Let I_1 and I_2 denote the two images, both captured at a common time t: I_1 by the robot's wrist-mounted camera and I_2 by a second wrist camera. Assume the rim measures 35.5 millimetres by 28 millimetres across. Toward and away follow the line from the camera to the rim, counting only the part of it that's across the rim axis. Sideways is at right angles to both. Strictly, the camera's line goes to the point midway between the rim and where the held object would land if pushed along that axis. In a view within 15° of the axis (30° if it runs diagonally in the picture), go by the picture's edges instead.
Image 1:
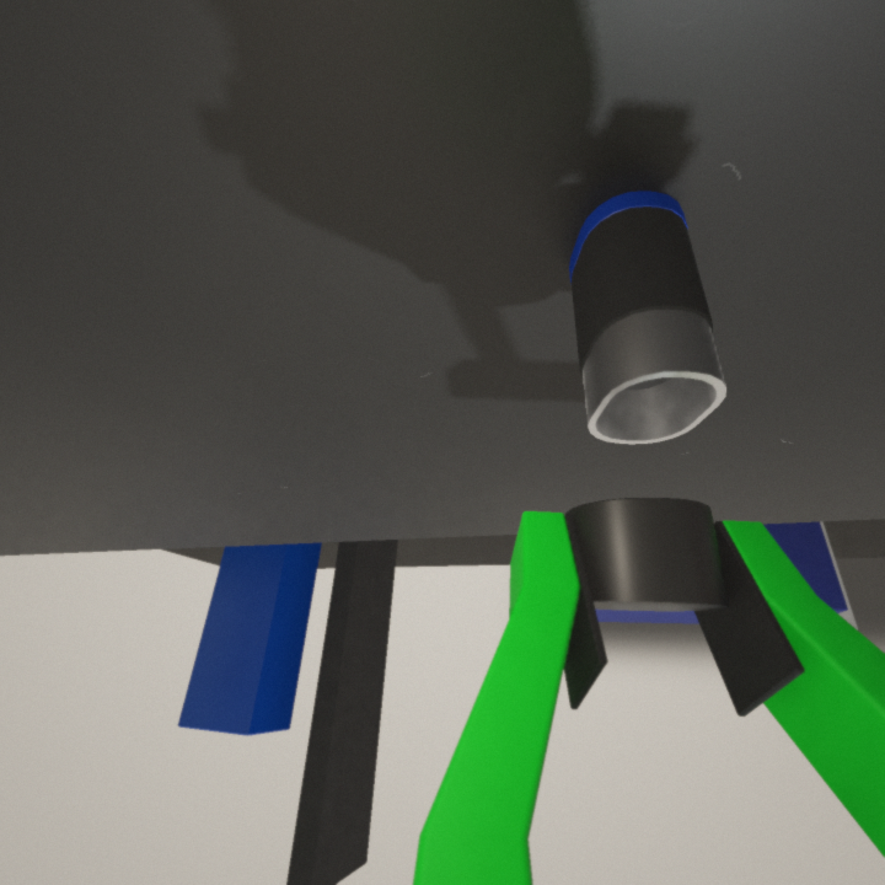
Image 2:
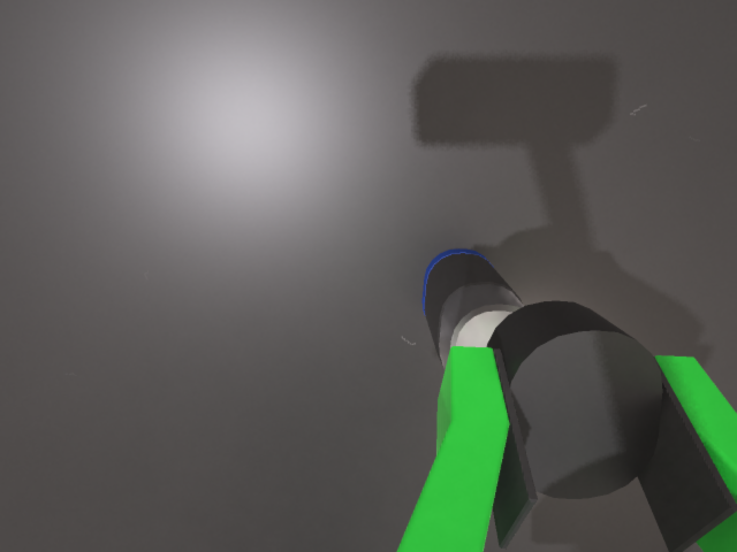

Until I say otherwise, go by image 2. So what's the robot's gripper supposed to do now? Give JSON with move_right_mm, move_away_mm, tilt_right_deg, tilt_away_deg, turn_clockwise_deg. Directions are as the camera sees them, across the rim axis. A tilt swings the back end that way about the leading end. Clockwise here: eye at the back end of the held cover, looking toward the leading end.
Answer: {"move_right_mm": -9.9, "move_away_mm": 3.9, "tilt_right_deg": -2, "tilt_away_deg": 4, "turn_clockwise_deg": 7}
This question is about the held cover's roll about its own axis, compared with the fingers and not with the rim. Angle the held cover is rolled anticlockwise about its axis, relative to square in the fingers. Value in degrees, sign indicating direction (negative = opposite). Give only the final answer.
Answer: 7
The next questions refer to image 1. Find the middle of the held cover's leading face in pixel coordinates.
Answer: [628, 518]
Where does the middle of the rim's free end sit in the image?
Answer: [651, 412]
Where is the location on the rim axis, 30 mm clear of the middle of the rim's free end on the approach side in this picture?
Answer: [672, 528]
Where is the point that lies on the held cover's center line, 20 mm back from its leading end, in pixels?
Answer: [638, 604]
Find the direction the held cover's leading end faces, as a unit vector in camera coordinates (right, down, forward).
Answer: [0.04, -0.93, 0.37]
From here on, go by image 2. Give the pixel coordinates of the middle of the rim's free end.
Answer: [494, 357]
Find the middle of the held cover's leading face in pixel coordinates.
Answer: [547, 375]
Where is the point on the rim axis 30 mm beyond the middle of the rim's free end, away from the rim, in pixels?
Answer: [526, 416]
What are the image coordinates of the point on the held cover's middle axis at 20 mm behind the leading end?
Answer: [582, 417]
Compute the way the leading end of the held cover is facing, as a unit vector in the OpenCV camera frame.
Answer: [0.00, -0.24, 0.97]
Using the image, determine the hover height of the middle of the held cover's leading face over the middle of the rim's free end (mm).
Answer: 25.2 mm
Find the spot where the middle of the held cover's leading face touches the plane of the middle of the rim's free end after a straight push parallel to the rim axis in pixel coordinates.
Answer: [516, 331]
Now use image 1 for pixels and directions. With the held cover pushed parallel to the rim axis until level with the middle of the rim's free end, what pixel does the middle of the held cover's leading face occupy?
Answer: [616, 428]
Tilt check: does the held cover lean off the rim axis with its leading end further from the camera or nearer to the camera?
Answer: Nearer
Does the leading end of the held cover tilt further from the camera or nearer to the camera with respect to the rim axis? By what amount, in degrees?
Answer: Nearer, 4°
